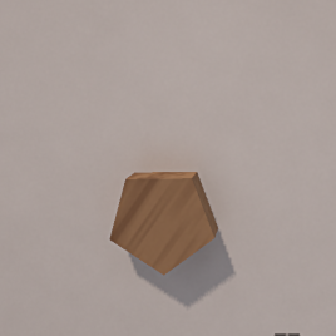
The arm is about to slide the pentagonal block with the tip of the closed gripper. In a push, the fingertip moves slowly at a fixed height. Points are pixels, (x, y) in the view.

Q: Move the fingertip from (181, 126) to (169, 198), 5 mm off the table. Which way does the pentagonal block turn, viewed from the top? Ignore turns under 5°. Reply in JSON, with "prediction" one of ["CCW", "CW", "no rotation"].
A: {"prediction": "no rotation"}
